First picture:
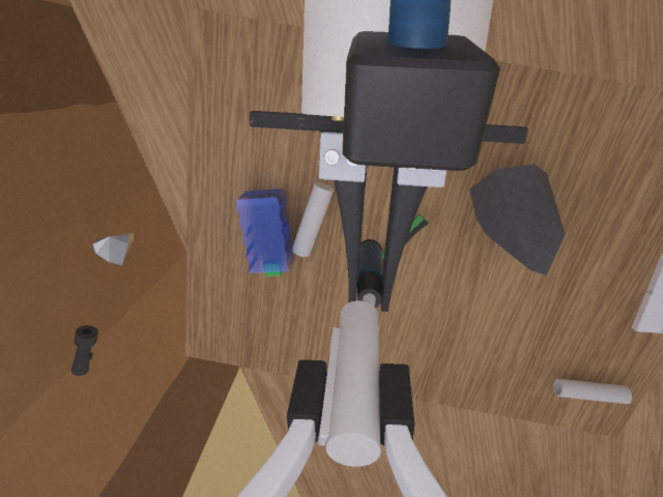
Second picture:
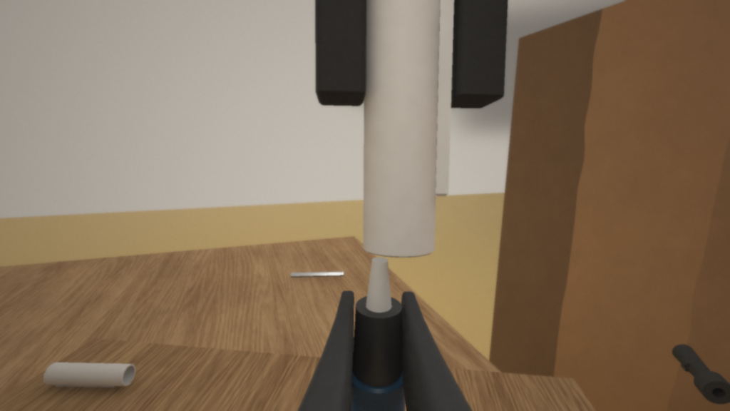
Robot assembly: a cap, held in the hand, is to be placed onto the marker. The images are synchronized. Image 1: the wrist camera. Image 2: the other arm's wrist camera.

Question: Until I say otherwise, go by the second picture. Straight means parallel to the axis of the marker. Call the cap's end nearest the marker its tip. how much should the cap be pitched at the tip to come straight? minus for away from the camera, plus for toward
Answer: -8°

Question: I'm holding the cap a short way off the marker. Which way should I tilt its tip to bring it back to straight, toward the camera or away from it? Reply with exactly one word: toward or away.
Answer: away

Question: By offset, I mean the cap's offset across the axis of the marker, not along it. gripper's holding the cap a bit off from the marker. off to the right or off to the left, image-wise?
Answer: to the right
